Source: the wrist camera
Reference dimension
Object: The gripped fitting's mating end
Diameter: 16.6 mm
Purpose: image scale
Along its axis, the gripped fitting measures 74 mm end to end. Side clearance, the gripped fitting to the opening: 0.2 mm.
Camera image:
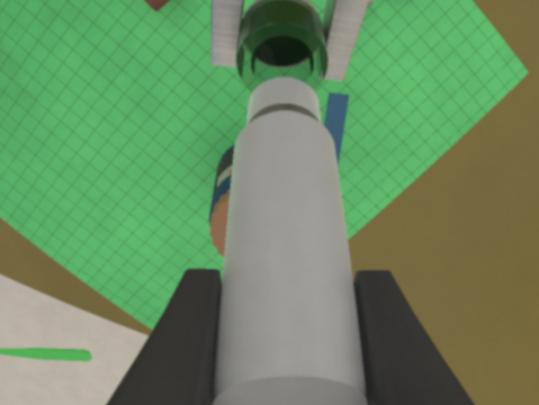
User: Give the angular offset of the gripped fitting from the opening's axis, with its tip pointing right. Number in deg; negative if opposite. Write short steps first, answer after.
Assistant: Tip at (283, 106)
50 mm back along its center line: (287, 274)
If it were straight, that would be at (287, 274)
The difference has a component of 0.0 px right
At about 6.15 px/mm, that's 0.0 / 6.15 = 0.0 mm
Its back end leans asin(0.0 / 50) = 0° that way
Answer: 0
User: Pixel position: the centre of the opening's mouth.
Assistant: (282, 64)
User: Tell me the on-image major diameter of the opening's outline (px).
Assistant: 63
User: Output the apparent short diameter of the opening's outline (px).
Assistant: 55
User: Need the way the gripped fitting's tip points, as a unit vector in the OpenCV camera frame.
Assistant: [0.00, -0.65, 0.76]
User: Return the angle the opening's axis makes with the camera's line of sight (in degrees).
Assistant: 28
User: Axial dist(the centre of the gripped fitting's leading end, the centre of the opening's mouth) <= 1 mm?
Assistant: No
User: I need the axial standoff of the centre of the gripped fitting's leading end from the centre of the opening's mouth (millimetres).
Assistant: 20.9
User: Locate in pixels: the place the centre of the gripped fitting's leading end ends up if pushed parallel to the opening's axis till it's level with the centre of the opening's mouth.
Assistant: (282, 64)
